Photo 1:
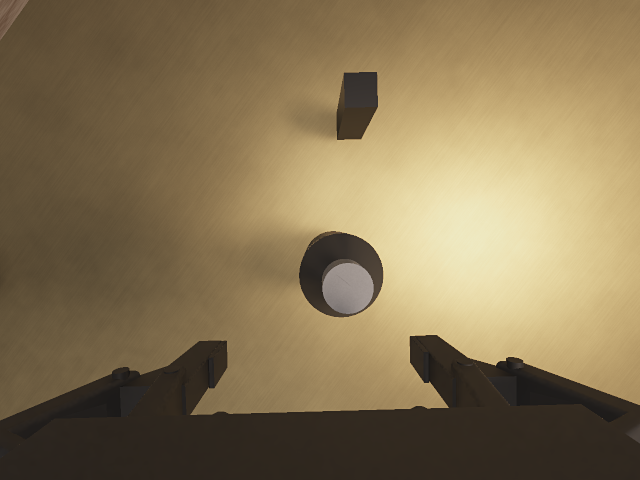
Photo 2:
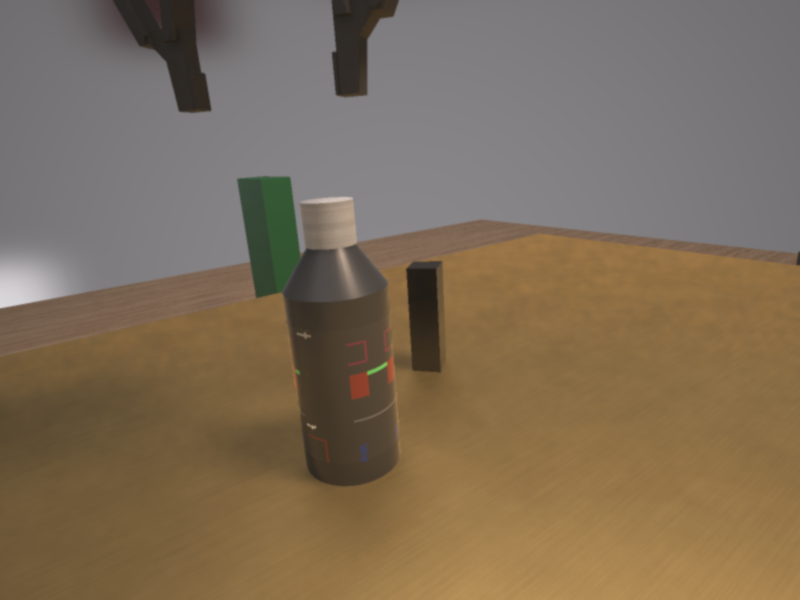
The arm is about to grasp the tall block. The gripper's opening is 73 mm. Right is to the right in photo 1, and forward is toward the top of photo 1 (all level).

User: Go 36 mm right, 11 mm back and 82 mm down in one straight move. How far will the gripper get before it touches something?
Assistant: All the way
